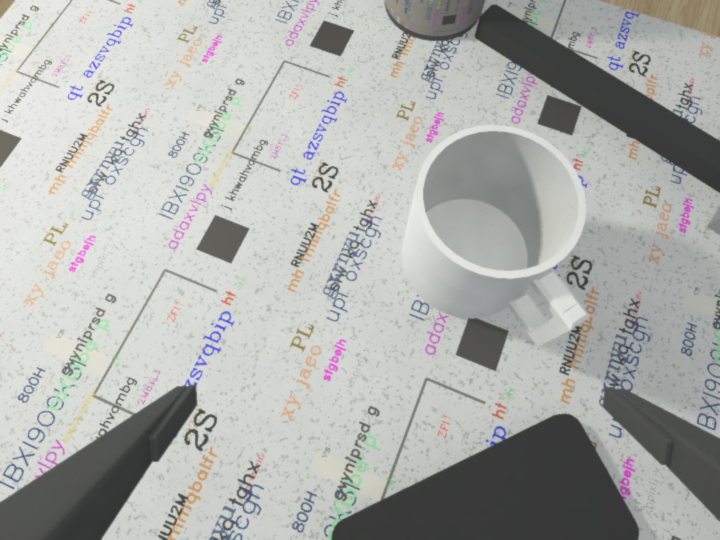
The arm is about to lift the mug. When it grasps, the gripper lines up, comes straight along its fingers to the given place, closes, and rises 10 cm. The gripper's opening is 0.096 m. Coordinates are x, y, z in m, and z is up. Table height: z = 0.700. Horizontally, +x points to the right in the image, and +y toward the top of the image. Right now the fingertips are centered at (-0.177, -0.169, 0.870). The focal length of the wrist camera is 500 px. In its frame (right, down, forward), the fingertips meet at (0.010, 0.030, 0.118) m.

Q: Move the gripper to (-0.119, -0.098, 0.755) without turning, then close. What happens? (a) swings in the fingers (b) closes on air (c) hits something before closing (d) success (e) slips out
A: d

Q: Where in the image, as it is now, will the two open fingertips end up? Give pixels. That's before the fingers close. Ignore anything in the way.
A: (397, 268) and (589, 270)
